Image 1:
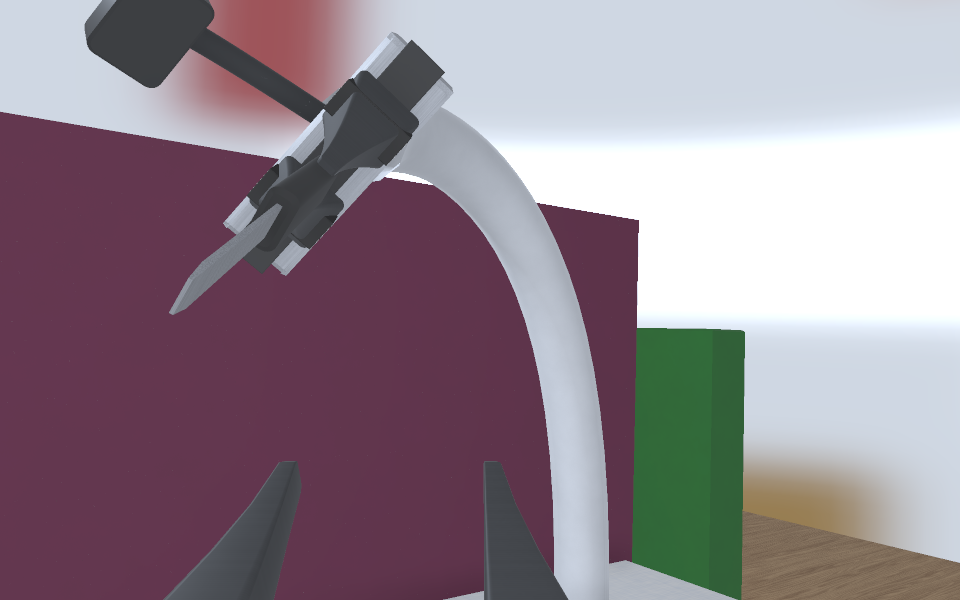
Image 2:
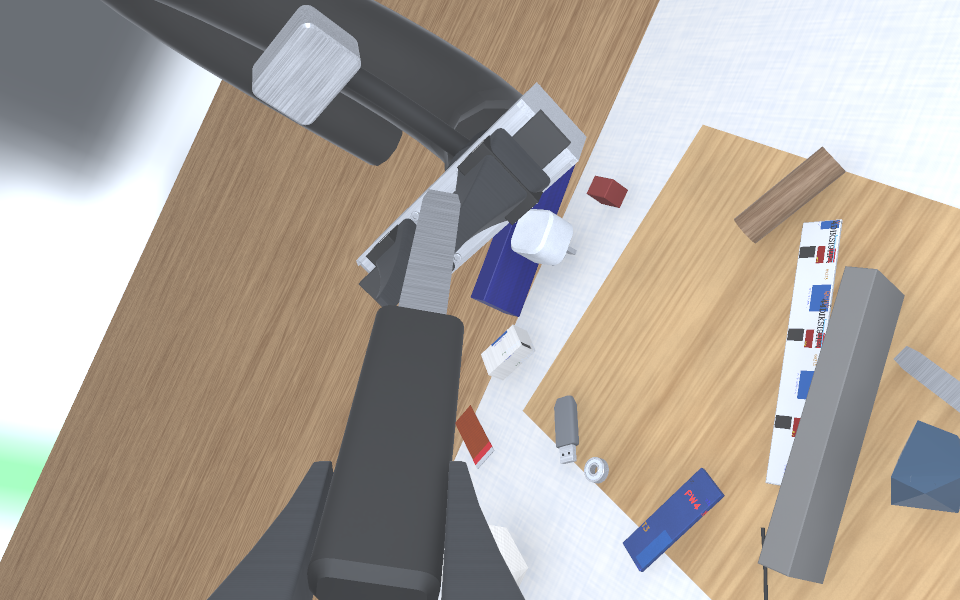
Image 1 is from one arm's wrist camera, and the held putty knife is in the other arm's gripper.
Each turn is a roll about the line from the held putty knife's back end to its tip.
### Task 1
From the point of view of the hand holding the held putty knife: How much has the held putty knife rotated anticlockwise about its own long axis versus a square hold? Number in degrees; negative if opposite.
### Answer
-10
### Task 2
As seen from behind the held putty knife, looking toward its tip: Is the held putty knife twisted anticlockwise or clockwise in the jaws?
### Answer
Clockwise
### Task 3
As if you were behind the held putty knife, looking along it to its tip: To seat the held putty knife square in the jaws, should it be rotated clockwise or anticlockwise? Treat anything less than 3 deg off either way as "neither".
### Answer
Anticlockwise
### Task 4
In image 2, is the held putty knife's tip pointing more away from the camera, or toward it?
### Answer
Away
